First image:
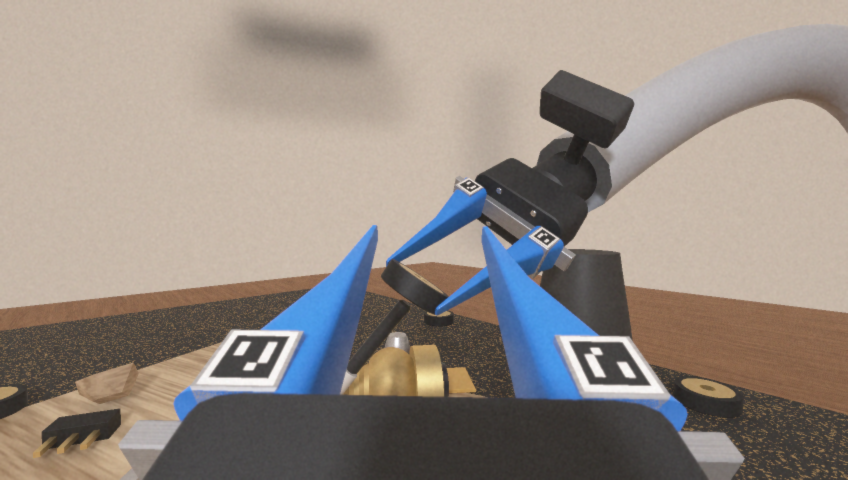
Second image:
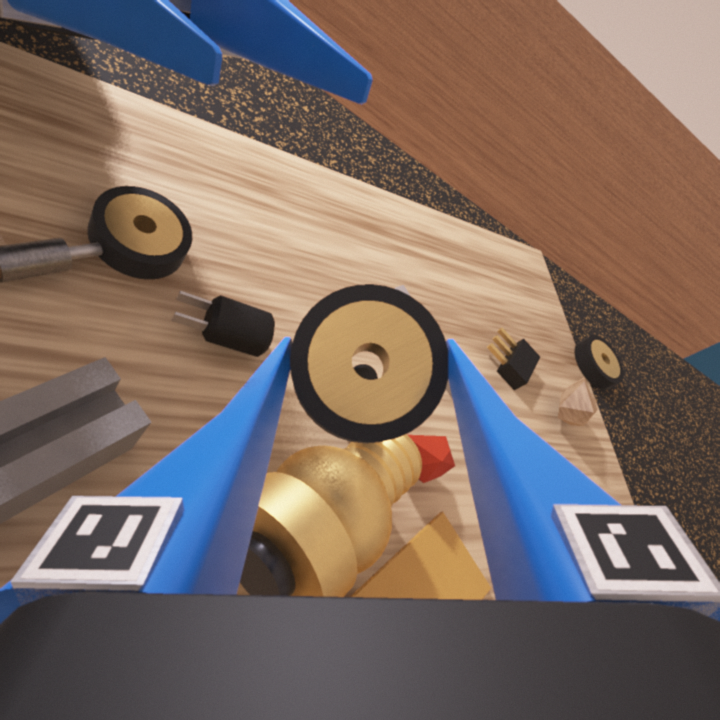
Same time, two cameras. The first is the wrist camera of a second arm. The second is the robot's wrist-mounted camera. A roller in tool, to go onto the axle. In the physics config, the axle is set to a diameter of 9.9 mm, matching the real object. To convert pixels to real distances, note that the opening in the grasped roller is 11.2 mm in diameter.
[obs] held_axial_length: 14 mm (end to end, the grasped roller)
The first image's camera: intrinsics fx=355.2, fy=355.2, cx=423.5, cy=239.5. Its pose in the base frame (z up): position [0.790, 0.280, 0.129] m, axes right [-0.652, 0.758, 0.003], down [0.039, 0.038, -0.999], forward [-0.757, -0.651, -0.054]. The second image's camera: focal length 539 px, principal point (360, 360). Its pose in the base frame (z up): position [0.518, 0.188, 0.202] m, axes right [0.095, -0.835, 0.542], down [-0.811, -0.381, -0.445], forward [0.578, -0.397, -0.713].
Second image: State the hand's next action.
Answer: Swing the roller's tail end 6.4° left, pivoting on its leading end. Shift the roller 0.9 mm left and 2.1 mm down in the image. Then push it straight on.

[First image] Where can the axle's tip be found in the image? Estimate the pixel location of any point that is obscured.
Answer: (406, 302)

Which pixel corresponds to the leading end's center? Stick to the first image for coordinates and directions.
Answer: (409, 295)

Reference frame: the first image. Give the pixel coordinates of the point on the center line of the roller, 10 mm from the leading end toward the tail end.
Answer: (417, 283)

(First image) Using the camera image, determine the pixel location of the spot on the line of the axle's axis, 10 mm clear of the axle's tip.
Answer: (415, 291)

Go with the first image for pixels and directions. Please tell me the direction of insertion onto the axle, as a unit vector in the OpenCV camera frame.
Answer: [-0.63, 0.77, 0.03]

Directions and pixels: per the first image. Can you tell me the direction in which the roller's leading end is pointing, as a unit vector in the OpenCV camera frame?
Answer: [-0.56, 0.83, -0.03]

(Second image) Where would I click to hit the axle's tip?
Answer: (363, 377)

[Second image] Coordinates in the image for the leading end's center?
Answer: (365, 368)

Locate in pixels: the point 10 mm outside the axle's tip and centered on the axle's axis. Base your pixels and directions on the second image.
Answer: (362, 372)

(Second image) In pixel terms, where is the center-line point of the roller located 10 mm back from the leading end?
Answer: (369, 363)

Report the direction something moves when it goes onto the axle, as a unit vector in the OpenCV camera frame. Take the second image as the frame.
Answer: [0.01, 0.18, 0.98]

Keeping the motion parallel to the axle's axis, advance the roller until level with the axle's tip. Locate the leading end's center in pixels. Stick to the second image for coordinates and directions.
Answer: (365, 371)

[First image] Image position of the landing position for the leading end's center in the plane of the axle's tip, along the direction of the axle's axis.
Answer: (404, 301)
